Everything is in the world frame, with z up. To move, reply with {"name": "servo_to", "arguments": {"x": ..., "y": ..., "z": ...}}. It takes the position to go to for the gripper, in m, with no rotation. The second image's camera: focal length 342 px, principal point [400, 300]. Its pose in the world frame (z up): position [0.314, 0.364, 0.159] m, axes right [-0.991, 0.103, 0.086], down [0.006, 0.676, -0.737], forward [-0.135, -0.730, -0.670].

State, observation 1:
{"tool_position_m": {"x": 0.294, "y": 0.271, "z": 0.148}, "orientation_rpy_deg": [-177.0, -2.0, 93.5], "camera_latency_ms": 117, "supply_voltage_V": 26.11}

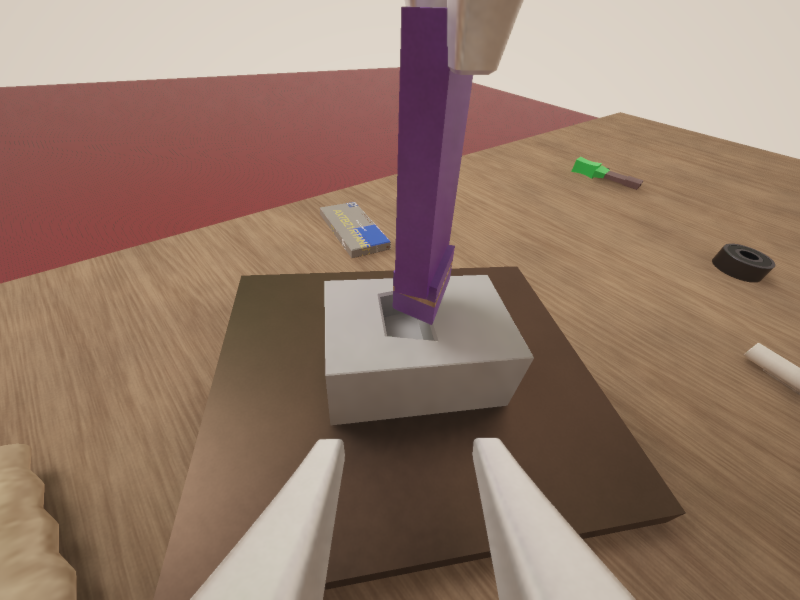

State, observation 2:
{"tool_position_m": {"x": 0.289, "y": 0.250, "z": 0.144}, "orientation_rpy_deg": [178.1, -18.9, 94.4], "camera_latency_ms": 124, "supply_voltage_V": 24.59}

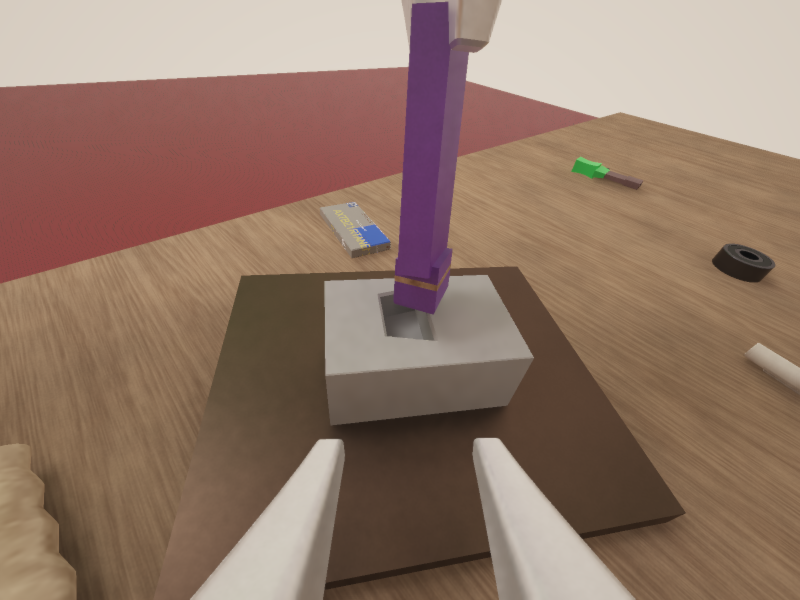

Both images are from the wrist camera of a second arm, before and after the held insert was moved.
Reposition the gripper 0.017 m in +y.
{"name": "servo_to", "arguments": {"x": 0.289, "y": 0.267, "z": 0.144}}
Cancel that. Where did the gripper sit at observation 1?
{"x": 0.294, "y": 0.271, "z": 0.148}
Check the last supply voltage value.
24.59 V
